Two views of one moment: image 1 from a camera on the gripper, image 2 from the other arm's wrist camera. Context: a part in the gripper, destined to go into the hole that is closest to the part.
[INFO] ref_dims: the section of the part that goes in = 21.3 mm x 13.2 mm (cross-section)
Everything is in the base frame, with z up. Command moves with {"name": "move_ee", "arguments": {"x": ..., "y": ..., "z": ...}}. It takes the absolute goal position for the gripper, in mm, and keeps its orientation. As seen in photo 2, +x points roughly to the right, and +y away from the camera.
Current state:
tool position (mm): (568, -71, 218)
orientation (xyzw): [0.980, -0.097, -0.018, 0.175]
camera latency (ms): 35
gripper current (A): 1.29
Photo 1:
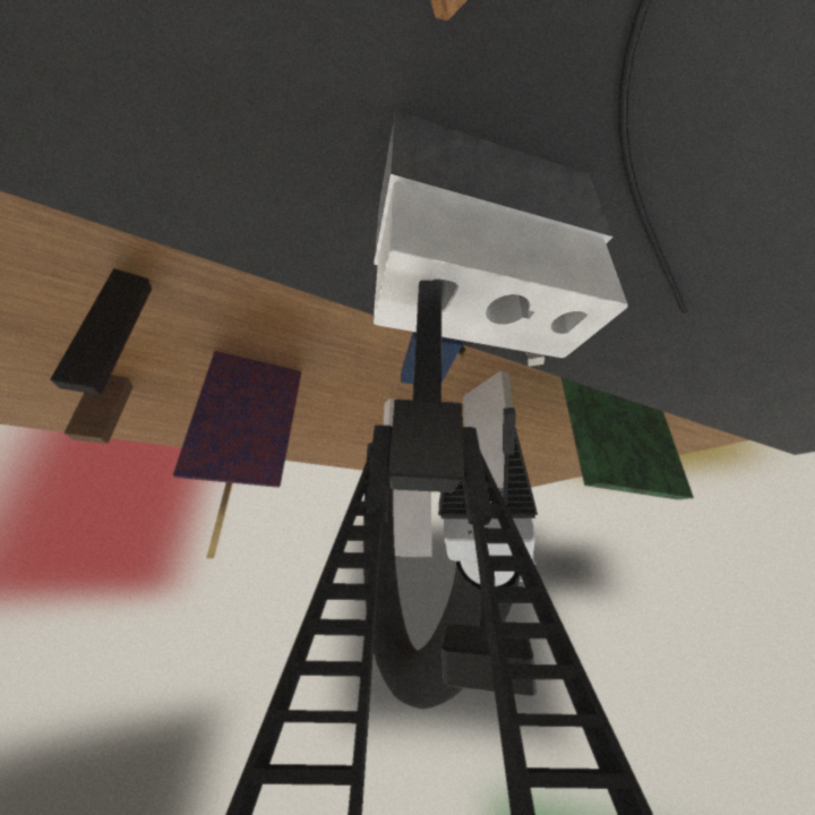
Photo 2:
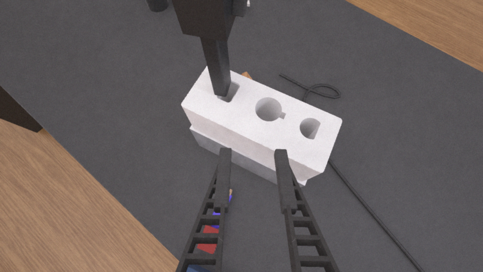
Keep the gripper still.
{"name": "move_ee", "arguments": {"x": 568, "y": -71, "z": 218}}
